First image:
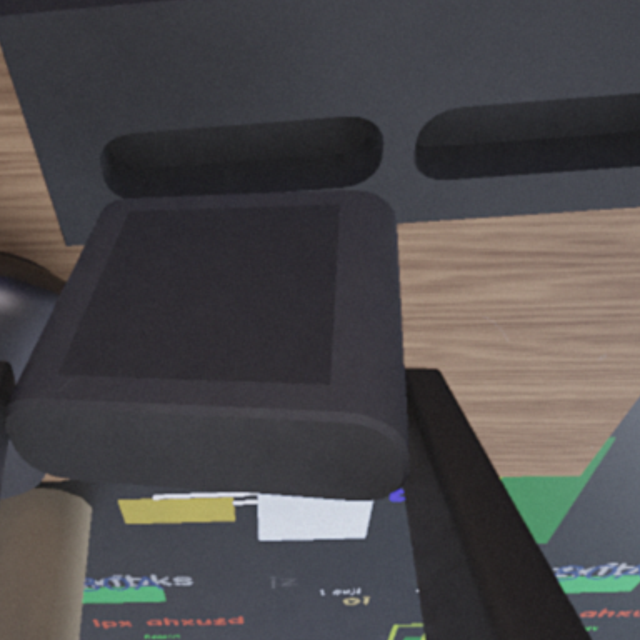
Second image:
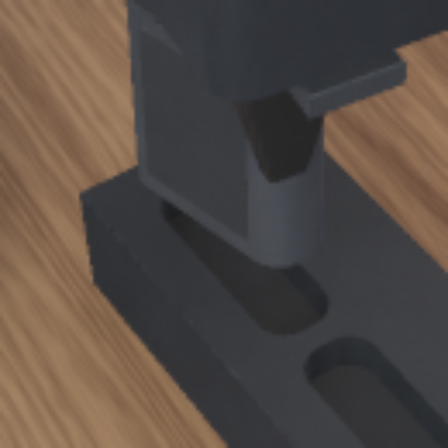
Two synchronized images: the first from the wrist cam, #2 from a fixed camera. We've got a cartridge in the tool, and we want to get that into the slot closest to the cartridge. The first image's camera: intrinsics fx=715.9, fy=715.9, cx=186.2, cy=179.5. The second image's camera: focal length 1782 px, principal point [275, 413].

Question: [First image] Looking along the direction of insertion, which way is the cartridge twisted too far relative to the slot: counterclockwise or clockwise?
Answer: counterclockwise
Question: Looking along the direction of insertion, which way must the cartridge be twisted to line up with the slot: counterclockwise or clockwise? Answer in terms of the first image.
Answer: clockwise
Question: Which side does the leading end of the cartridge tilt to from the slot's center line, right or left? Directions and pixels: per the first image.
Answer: Right
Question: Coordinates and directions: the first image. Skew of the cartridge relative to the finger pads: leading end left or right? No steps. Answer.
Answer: Right
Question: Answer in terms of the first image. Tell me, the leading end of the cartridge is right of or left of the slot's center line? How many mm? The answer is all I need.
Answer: Left, 1 mm
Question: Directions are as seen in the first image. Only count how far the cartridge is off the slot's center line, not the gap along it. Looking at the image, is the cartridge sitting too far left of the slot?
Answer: Yes
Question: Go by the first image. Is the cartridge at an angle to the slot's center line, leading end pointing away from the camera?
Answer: Yes
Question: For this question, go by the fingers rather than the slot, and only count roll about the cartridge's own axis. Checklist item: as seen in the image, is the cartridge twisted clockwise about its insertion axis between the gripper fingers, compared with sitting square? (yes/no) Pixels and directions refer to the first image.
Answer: No
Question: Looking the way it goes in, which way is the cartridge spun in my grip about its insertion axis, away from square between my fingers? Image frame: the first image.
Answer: Counterclockwise
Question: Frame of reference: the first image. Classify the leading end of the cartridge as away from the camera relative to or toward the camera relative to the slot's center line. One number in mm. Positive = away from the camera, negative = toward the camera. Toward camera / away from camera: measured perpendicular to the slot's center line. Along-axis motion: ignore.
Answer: 3
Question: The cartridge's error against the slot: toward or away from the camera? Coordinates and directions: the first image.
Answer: Away
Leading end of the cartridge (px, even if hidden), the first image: [242, 231]
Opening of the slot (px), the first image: [240, 161]
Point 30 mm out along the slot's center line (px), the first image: [248, 274]
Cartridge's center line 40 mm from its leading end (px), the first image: [203, 401]
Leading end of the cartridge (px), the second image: [228, 210]
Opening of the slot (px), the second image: [242, 253]
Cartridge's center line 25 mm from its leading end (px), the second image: [225, 119]
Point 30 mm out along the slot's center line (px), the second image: [237, 167]
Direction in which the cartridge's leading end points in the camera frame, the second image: [0.01, 0.77, 0.64]
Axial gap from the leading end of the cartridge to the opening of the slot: 17 mm
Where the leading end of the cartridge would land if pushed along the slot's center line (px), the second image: [231, 256]
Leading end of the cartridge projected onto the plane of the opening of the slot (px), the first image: [237, 172]
